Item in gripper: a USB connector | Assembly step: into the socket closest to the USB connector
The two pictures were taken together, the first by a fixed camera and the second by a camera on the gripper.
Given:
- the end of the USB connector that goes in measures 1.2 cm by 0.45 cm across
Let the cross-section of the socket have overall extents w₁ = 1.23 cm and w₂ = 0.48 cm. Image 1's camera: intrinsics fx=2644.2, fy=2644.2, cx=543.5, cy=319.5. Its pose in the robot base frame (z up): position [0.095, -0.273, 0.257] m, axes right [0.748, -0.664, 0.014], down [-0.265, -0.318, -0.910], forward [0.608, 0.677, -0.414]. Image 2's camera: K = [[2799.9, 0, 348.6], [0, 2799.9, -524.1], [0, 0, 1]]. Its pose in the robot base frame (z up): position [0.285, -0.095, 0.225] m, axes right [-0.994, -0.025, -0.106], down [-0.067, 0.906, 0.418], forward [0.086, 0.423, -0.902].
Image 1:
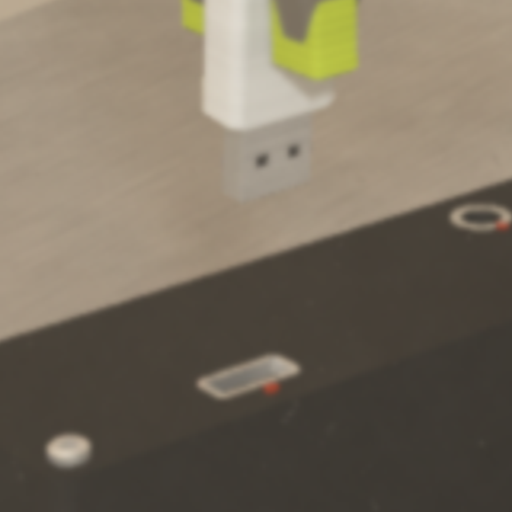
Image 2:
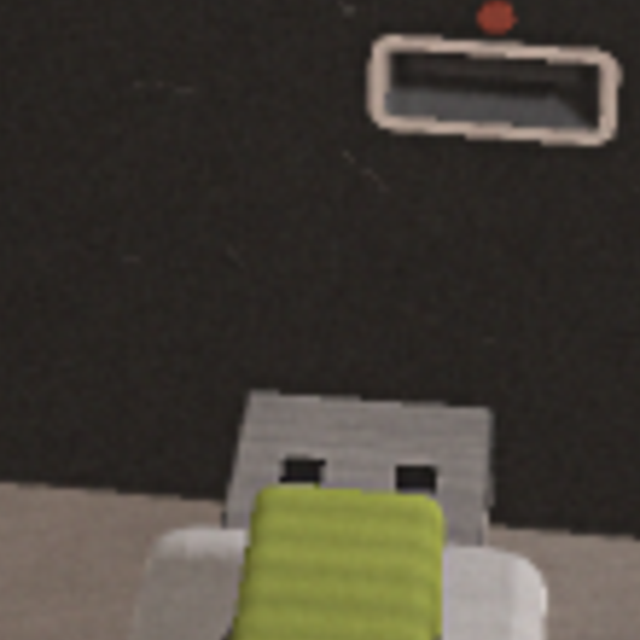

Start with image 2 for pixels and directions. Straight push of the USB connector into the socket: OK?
Not yet. Swing the USB connector's back end 6° to the far side, pivoting on its tip. Shift the USB connector 4.3 mm right and 0.6 mm to the near side. Then guide it straight in.
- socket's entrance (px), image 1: [248, 376]
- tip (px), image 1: [266, 187]
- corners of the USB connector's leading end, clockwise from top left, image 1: [221, 192], [290, 170], [311, 182], [241, 204]
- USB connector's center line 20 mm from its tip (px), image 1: [270, 53]
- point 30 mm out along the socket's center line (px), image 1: [241, 177]
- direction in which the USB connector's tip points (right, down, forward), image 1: [-0.08, 0.87, 0.49]
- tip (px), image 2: [369, 436]
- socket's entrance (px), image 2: [493, 90]
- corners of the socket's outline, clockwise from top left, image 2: [386, 47], [603, 63], [599, 132], [385, 116]
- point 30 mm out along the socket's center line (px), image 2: [455, 480]
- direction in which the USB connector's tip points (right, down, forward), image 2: [0.09, -0.32, 0.94]
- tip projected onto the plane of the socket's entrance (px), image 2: [416, 88]
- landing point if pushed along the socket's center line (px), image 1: [272, 367]

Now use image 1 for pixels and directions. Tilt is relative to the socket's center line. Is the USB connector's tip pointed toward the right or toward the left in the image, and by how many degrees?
Toward the left, 3°

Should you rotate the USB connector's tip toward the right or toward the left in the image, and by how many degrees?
Toward the right, 3°
